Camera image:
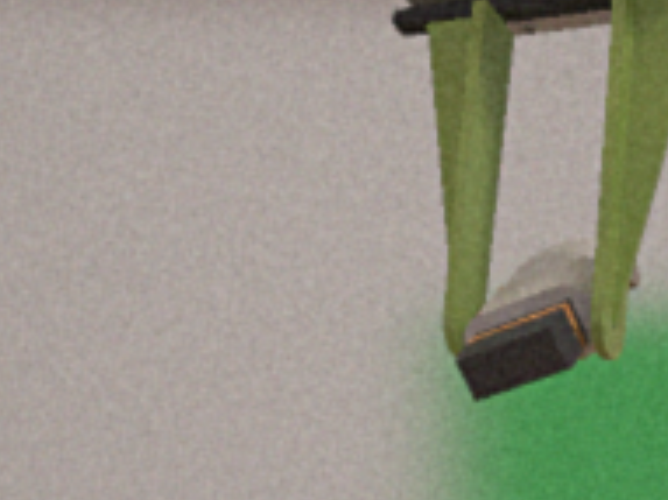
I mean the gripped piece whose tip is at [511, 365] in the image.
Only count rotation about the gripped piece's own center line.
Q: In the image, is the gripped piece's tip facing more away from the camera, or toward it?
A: toward
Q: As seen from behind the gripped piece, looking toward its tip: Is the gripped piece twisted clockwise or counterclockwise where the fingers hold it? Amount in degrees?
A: 18° clockwise
